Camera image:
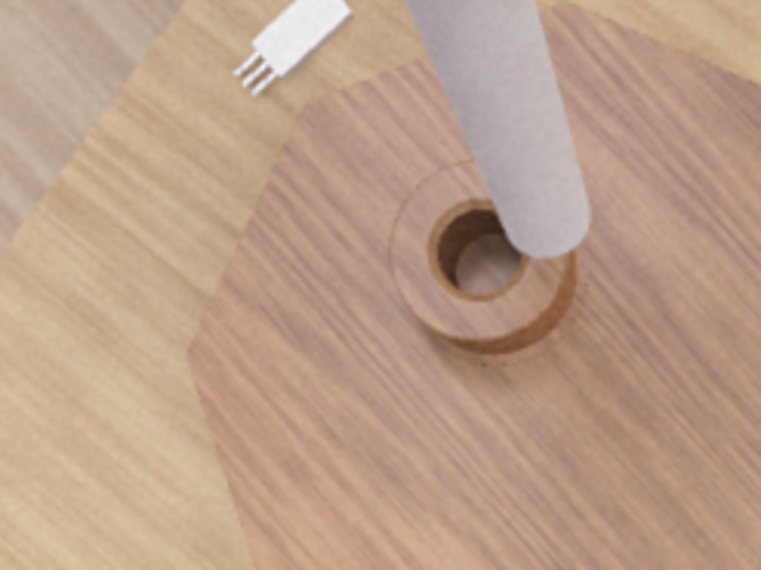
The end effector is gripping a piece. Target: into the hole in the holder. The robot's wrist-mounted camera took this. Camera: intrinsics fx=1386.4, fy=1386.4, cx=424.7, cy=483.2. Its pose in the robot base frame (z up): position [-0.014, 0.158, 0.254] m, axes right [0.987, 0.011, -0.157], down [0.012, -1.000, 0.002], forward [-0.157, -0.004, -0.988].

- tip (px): (547, 216)
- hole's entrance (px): (478, 250)
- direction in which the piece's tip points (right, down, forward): [0.22, 0.19, 0.96]

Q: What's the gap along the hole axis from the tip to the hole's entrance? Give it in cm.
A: Can't tell exactly when looking along the axis: about 1.1 to 3.5 cm. A look from the side would settle it.
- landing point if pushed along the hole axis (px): (559, 249)
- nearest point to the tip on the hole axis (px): (454, 218)

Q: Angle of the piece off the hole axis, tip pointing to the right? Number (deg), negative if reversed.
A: 4

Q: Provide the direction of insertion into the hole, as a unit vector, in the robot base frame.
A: [0.00, 0.00, -1.00]

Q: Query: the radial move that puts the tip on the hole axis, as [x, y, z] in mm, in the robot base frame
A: [-13.2, 0.1, 0.0]

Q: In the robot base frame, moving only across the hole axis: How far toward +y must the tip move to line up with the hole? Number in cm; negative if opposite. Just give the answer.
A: 0.0

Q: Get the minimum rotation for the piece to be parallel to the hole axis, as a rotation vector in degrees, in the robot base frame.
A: [11, 4, 0]

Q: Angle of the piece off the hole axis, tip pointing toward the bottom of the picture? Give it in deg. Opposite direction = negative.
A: 11

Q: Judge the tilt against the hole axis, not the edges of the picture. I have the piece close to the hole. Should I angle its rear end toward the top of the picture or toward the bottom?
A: Bottom

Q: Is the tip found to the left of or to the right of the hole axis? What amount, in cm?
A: right, 1.3 cm

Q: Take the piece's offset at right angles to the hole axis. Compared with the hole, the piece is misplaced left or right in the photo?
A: Right
